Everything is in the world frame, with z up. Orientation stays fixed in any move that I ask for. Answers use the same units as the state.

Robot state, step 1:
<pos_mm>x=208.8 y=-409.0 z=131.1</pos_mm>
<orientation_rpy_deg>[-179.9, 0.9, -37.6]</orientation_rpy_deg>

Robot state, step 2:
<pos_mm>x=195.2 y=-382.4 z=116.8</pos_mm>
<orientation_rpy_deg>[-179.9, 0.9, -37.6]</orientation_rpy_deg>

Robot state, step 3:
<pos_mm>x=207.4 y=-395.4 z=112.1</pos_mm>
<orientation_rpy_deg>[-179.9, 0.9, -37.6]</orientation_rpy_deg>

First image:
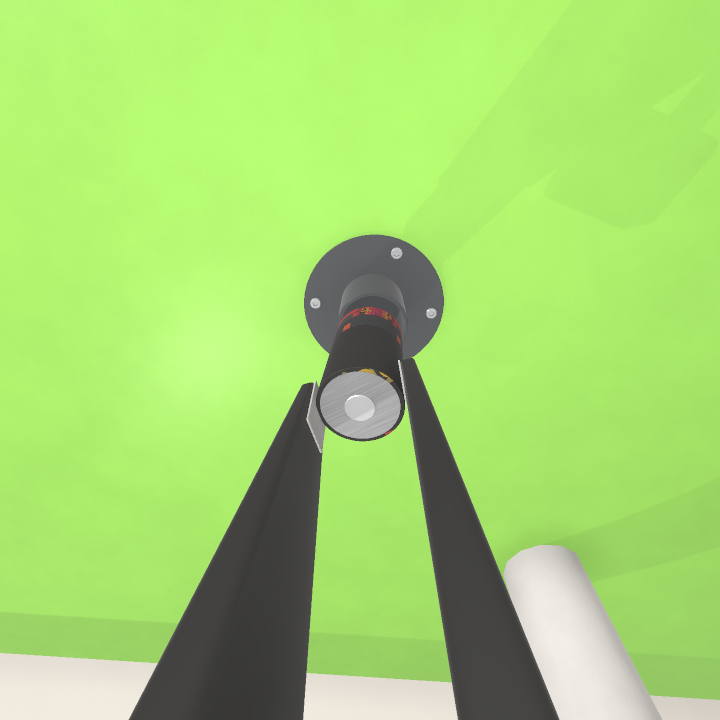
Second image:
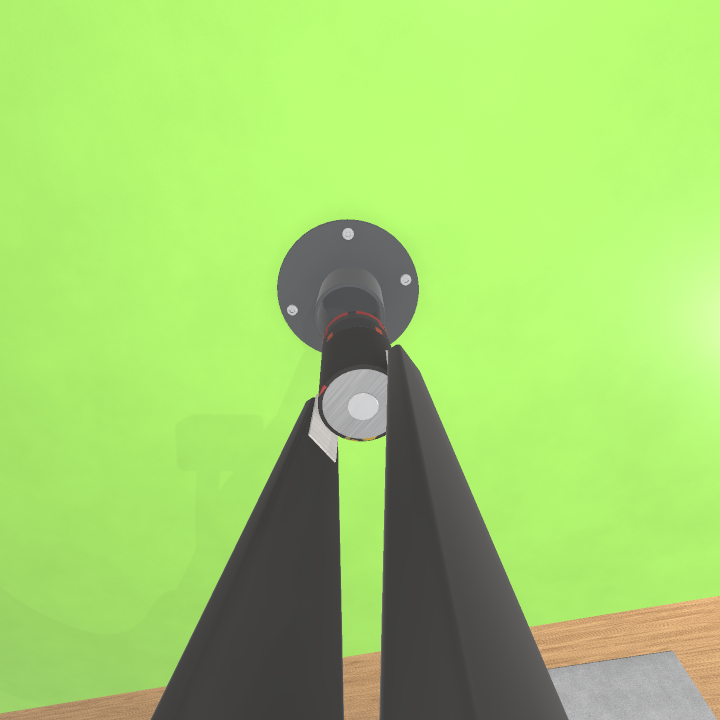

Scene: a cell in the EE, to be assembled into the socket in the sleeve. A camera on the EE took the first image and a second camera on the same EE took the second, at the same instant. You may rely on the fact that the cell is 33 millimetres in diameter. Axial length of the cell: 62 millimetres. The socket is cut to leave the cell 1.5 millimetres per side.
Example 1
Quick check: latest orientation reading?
[-179.9, 0.9, -37.6]

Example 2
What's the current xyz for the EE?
x=207.4 y=-395.4 z=112.1

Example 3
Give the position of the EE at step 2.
x=195.2 y=-382.4 z=116.8

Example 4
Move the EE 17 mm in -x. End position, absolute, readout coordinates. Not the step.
x=190.4 y=-395.4 z=112.1
